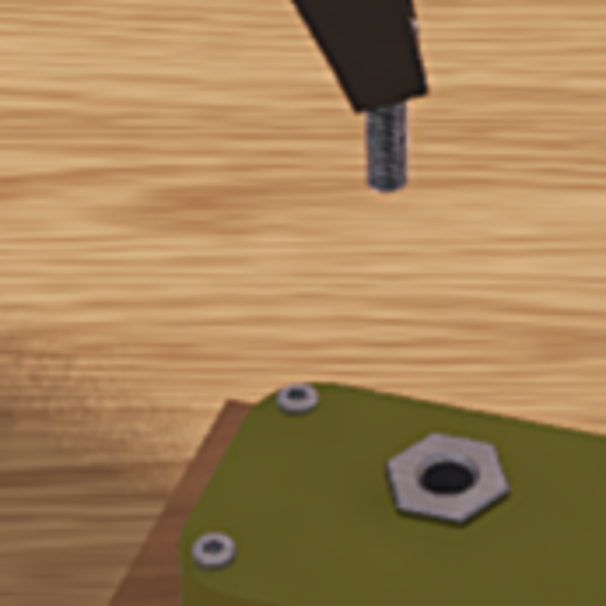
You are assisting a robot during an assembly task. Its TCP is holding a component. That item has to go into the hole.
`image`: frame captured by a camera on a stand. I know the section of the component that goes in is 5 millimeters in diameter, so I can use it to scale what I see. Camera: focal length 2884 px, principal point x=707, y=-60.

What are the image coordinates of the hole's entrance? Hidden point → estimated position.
x=447, y=473
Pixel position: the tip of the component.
x=386, y=182
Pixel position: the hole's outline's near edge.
x=447, y=491
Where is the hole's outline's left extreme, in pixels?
x=420, y=474
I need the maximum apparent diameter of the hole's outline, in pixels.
53 px
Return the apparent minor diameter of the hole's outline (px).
36 px
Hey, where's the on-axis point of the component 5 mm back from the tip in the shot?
x=386, y=146
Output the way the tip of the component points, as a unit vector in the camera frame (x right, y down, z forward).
[-0.05, 0.85, 0.52]
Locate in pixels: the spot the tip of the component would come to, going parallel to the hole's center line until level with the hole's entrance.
x=389, y=474
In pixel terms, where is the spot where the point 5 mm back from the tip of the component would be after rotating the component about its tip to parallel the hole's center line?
x=386, y=146
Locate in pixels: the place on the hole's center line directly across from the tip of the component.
x=448, y=181
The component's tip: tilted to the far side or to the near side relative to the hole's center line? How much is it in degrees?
0.0 deg
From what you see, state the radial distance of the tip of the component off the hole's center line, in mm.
7.1 mm
